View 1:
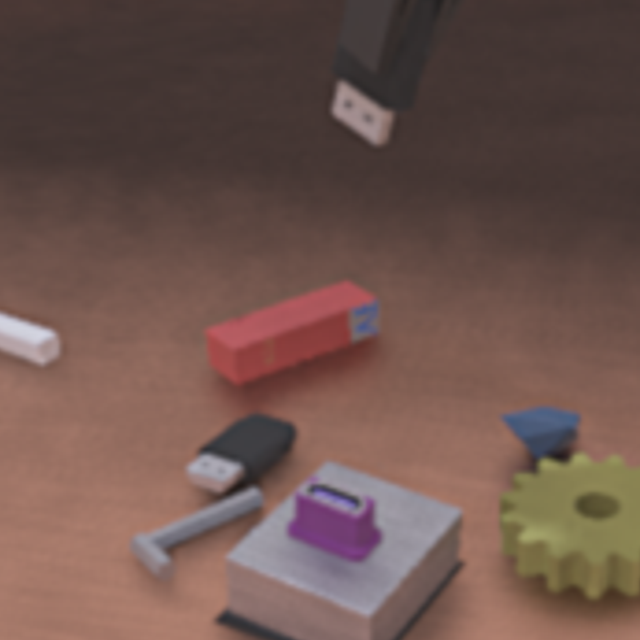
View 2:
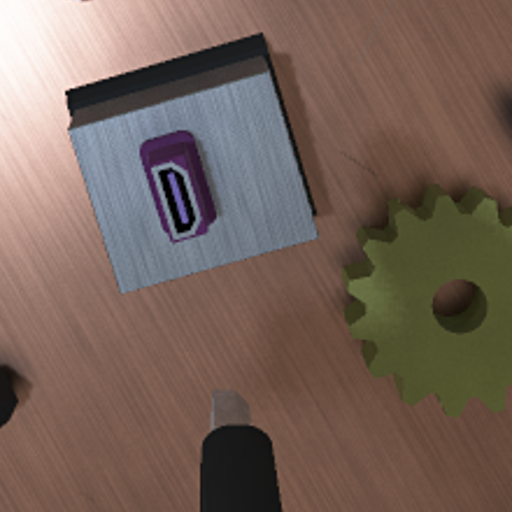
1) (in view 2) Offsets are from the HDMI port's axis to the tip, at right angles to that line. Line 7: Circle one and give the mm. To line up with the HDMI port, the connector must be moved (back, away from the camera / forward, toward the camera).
Back, away from the camera, 2 mm
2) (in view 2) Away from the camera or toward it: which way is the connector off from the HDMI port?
toward
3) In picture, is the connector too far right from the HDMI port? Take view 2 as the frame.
Yes
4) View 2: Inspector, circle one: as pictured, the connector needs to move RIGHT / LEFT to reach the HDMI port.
Left
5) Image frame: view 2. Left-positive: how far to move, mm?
6 mm
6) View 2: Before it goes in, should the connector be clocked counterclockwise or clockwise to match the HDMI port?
counterclockwise
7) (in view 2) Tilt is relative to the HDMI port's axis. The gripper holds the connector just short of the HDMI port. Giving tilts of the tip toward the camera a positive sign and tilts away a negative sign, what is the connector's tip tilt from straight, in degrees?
+12°
